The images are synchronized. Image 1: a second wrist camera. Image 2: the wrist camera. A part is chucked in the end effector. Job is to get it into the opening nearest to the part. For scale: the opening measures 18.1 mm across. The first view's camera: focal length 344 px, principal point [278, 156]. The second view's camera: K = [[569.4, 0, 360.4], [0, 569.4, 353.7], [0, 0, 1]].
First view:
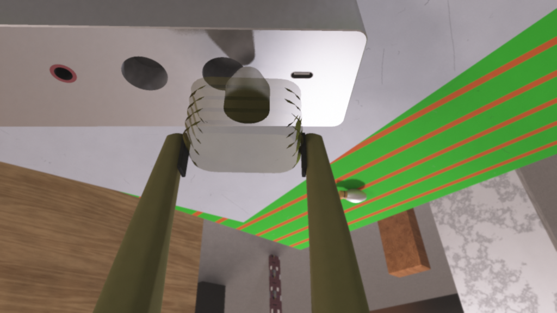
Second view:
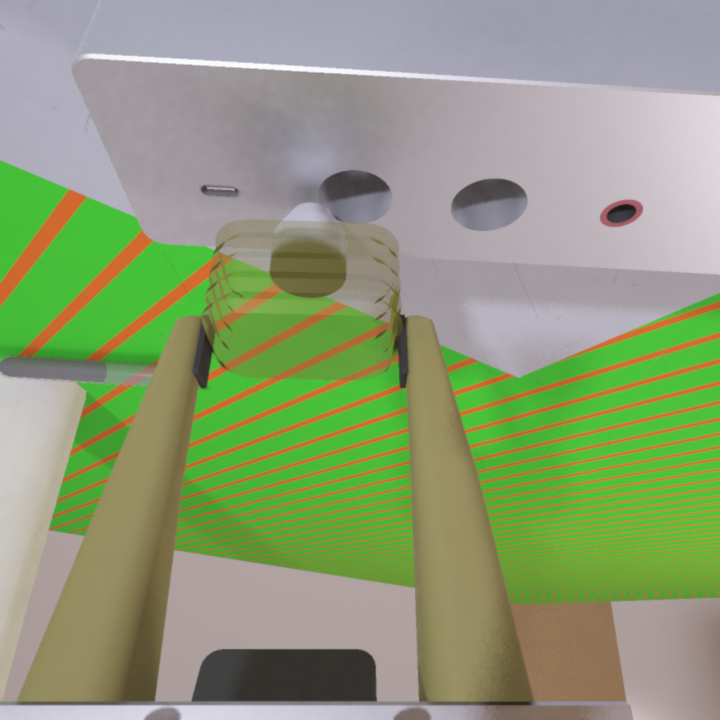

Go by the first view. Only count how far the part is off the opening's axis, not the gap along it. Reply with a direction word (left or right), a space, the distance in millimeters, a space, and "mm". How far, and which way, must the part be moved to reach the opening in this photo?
left 9.9 mm
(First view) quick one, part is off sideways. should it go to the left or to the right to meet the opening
to the left
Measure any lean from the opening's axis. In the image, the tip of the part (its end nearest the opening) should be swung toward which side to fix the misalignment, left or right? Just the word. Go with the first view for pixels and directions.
left
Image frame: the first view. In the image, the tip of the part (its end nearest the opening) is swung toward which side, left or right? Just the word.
right
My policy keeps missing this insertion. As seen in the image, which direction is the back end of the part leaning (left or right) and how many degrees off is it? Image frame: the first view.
Left, 2 degrees
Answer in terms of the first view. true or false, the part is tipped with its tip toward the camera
true
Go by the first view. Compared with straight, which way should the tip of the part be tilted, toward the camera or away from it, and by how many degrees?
Away from the camera, 4°
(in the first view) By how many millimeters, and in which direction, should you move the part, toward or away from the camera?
4.1 mm away from the camera
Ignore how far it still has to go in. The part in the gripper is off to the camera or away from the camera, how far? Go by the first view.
To the camera, 4.1 mm.
